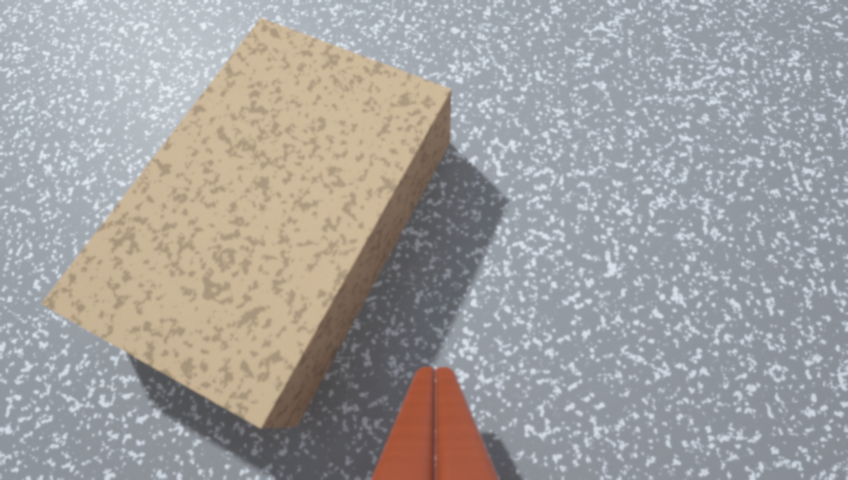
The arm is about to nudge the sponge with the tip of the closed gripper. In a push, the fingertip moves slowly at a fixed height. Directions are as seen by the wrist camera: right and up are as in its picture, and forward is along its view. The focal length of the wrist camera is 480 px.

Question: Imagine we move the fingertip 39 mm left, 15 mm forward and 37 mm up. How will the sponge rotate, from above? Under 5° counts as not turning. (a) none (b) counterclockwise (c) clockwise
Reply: a
